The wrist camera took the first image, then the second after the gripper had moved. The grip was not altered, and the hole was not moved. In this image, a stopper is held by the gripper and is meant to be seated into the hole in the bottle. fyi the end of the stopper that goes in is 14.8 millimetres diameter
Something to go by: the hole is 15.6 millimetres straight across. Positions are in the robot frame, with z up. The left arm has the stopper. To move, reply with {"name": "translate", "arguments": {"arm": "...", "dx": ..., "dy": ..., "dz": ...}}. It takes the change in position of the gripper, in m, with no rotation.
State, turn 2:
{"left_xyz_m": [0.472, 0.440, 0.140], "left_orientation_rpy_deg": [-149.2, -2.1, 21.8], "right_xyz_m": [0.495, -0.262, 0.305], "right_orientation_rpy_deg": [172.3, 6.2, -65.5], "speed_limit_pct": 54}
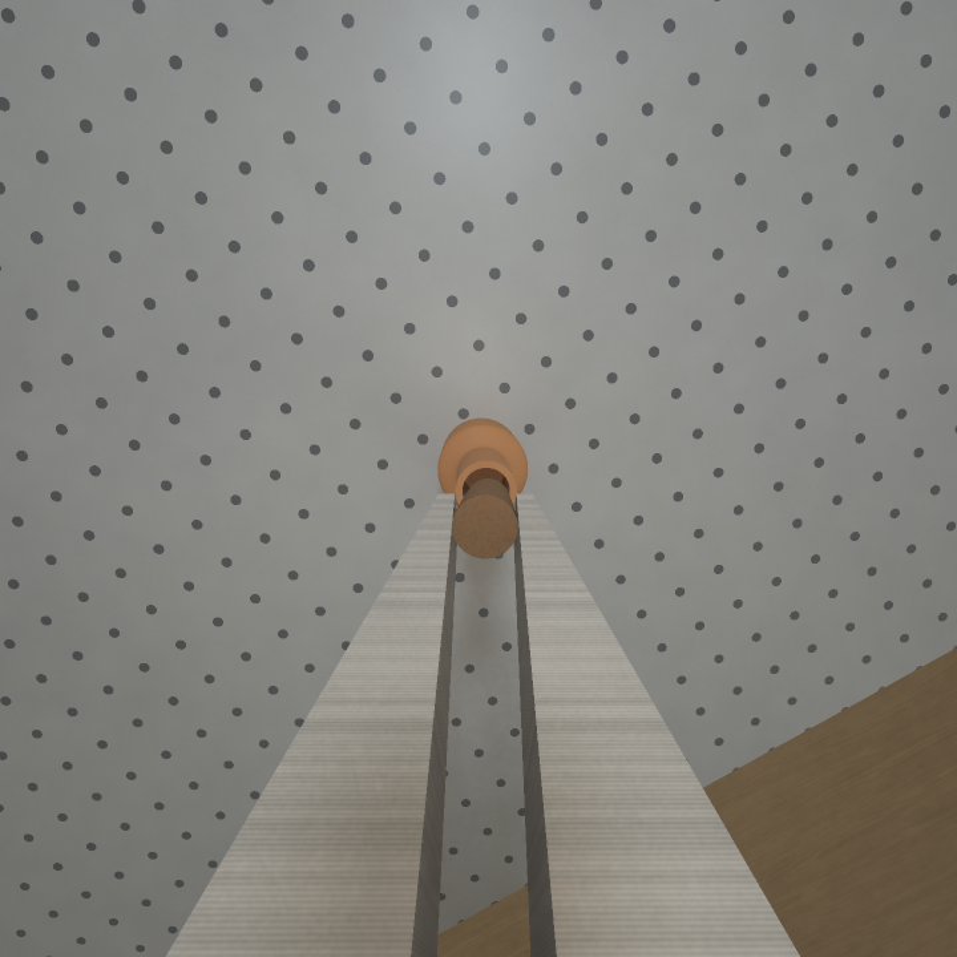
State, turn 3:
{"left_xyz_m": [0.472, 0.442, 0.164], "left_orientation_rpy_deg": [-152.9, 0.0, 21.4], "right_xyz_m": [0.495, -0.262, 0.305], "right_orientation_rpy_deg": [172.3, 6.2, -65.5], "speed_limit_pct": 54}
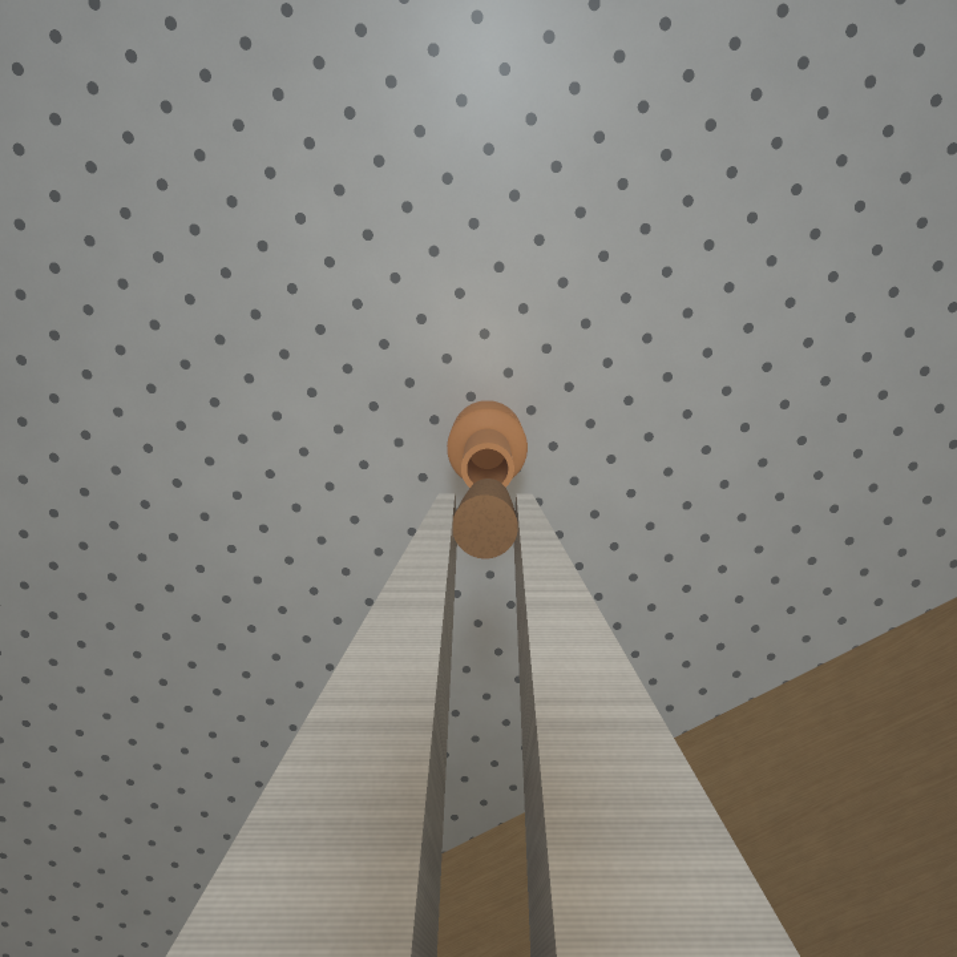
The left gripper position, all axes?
[0.472, 0.442, 0.164]
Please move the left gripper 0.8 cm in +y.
{"name": "translate", "arguments": {"arm": "left", "dx": 0.000, "dy": 0.008, "dz": 0.000}}
